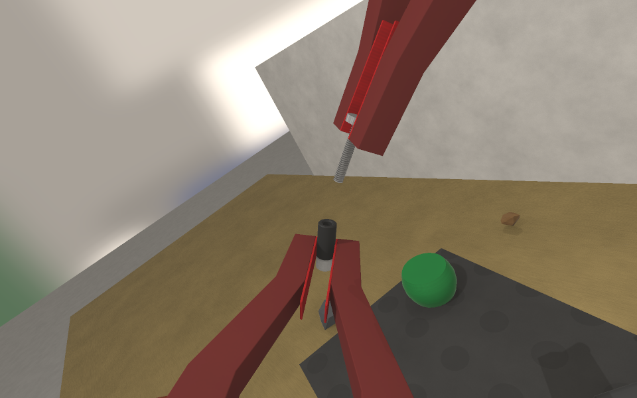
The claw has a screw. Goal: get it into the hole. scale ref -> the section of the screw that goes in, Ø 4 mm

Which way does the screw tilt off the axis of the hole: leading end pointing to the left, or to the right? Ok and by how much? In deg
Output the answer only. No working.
14° left

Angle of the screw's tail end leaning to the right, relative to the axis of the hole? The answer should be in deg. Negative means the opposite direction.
+14

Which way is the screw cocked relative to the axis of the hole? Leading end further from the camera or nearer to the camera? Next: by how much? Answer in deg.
1° nearer

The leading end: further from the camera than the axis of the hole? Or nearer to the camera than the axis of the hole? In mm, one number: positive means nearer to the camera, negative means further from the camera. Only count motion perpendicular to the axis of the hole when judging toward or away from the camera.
+10.1

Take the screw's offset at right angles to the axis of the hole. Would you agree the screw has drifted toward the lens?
Yes

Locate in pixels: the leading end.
[338, 181]

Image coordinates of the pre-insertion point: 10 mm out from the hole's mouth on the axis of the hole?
[328, 202]

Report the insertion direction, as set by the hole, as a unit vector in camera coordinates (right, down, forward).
[-0.05, 0.91, 0.41]

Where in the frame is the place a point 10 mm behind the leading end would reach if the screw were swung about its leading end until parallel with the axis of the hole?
[339, 156]

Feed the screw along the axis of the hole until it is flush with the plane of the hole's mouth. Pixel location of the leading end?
[333, 234]
